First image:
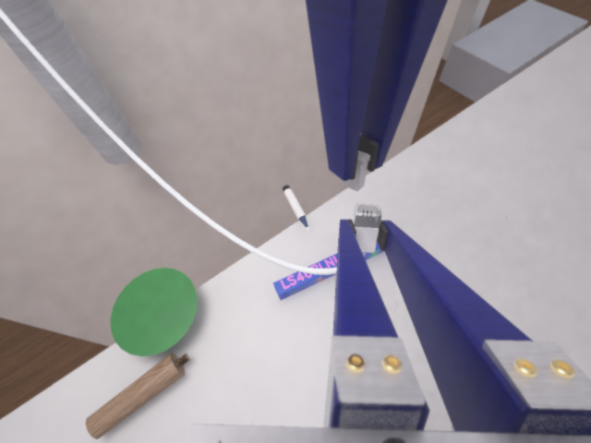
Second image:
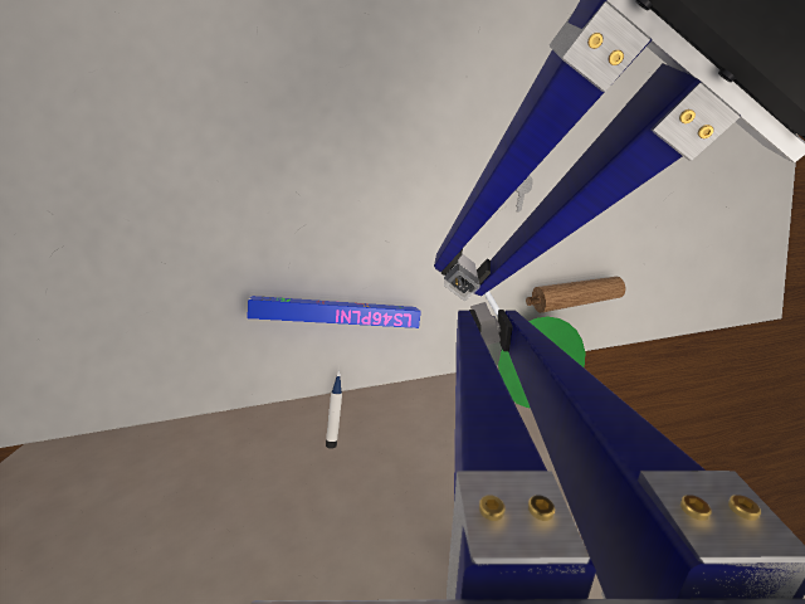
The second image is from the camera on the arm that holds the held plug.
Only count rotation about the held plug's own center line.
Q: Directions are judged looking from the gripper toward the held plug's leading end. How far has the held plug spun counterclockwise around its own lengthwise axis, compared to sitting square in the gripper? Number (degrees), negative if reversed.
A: 18.9
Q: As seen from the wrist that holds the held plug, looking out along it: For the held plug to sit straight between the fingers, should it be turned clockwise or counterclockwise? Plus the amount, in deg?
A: Clockwise, 18.9 degrees
